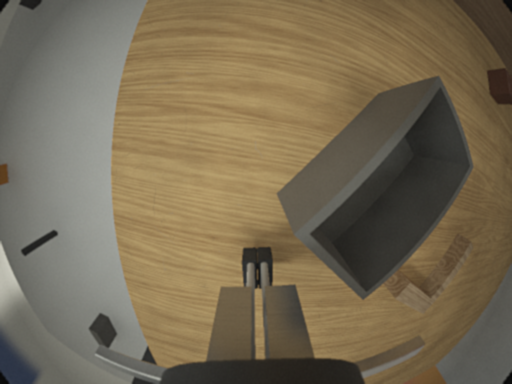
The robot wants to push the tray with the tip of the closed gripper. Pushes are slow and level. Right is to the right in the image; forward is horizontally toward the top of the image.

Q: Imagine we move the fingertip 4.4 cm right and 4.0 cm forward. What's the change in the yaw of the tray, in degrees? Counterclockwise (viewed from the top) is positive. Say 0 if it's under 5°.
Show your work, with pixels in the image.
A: The push goes from [257, 261] to [331, 200].
In the image, it goes mostly right.
The center of mass is at [378, 178]. Projected to the push's height, it's at [367, 174].
The push's line passes through the center of mass.
Pushing right, through the center of mass, slides it with almost no turn.
Answer: 0

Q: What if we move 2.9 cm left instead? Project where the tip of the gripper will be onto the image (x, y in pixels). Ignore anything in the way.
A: [212, 260]
